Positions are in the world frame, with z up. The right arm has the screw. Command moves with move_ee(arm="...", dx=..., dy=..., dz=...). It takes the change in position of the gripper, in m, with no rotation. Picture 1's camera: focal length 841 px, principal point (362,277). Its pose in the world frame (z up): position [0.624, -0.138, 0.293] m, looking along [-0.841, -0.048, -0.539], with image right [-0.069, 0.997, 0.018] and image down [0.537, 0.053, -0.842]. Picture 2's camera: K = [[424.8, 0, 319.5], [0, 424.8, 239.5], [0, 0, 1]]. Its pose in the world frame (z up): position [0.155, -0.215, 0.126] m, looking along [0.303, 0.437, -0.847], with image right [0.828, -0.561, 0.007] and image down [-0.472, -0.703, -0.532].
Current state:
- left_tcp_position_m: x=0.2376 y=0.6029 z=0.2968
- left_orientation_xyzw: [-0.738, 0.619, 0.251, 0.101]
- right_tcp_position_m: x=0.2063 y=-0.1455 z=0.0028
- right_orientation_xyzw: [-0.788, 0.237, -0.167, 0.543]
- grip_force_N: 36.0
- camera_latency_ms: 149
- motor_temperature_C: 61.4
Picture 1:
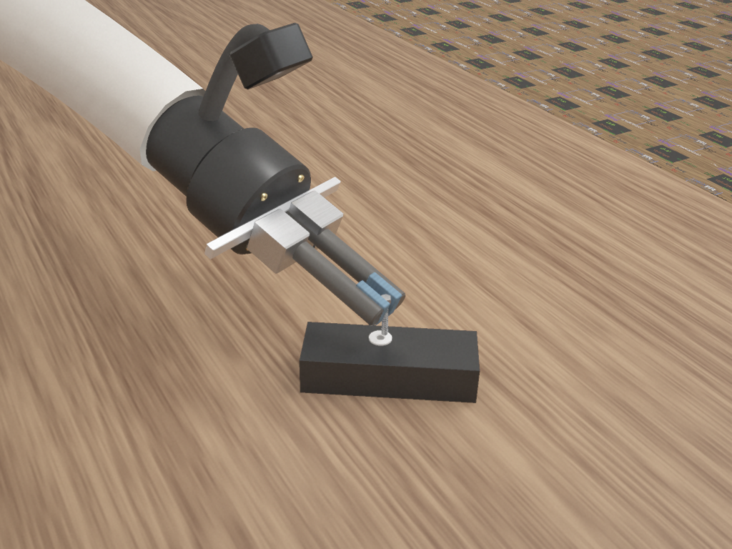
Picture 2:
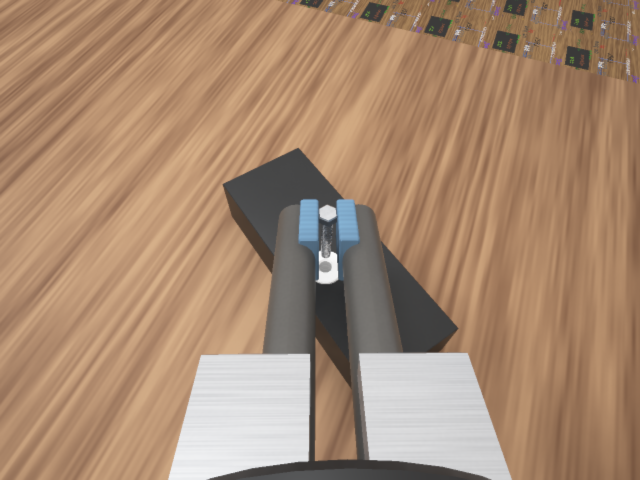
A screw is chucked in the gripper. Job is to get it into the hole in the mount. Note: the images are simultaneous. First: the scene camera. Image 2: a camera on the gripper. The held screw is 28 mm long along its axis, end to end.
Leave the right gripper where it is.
move_ee(arm="right", dx=0.0000, dy=0.0000, dz=0.0000)
